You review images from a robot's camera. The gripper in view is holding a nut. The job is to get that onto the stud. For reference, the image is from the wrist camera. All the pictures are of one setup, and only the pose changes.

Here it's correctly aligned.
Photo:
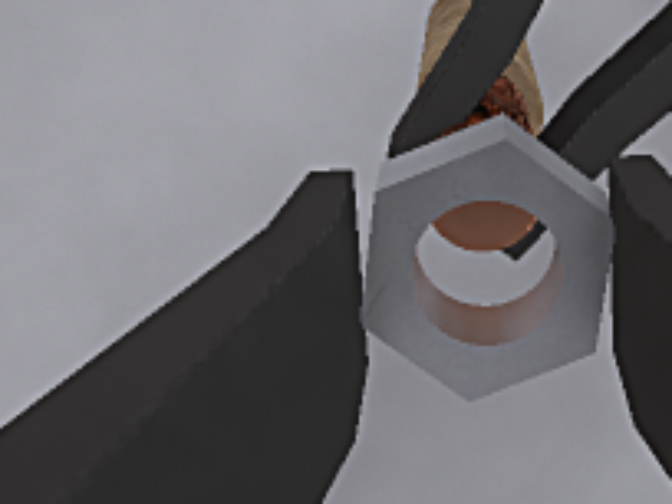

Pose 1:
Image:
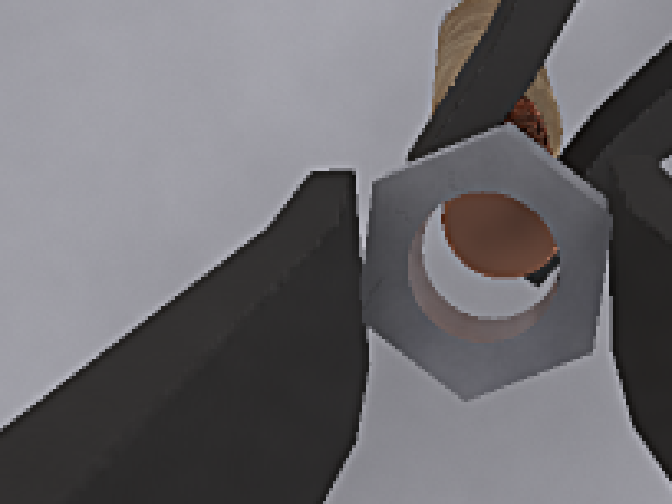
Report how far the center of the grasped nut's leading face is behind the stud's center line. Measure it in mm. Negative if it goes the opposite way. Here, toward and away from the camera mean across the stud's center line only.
0

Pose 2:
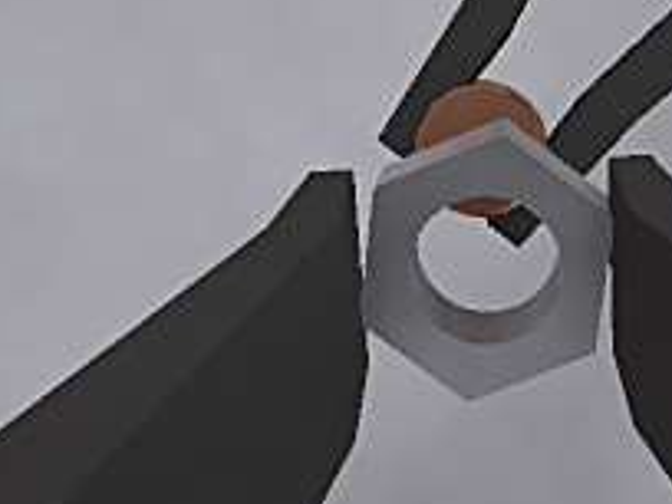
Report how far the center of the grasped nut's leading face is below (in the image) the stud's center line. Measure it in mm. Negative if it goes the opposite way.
11

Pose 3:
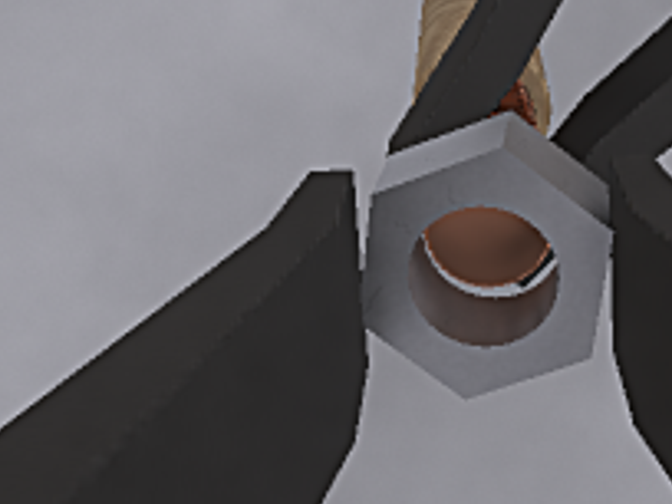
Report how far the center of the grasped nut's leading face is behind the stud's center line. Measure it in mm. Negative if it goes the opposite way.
-2

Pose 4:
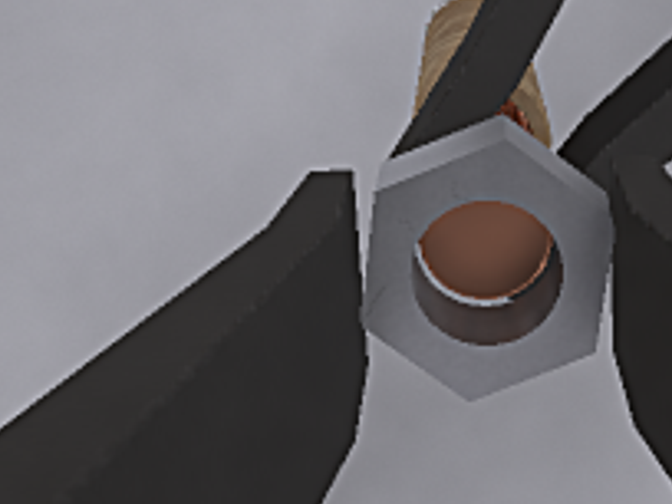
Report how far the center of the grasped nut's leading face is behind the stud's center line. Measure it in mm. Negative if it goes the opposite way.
0

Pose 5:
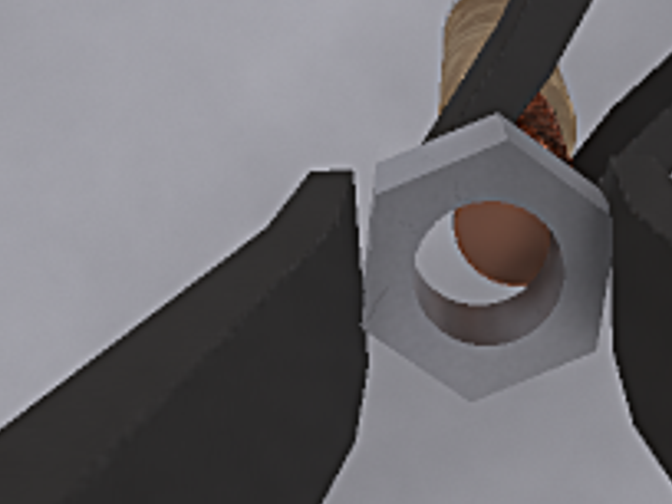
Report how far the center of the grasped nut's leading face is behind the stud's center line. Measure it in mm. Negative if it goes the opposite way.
0

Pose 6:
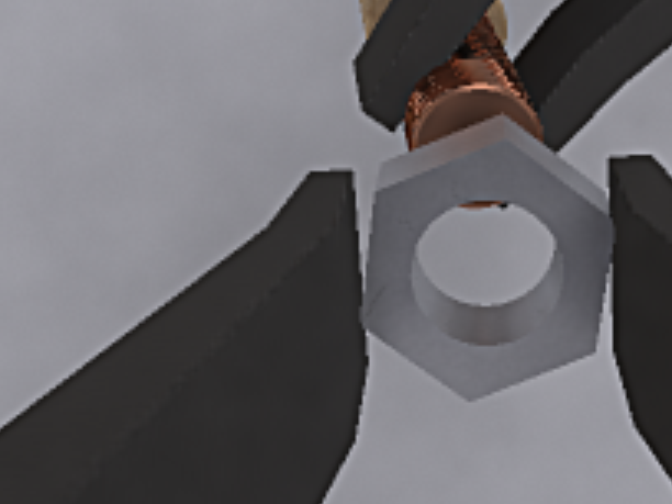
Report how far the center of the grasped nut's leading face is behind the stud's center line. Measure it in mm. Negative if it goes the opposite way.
8

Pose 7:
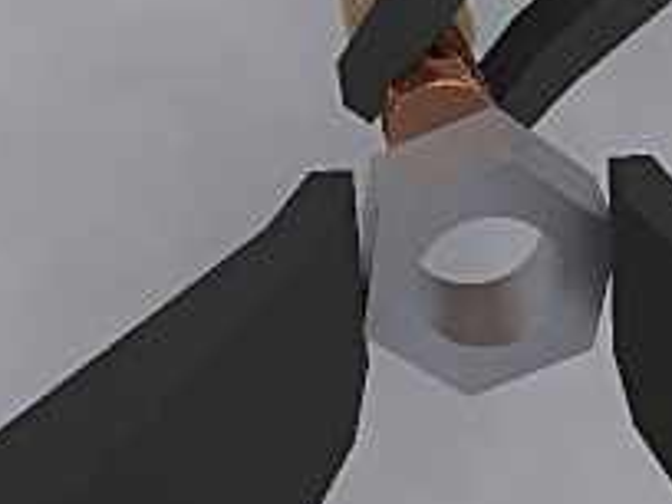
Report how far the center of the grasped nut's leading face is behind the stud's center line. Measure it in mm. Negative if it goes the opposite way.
0
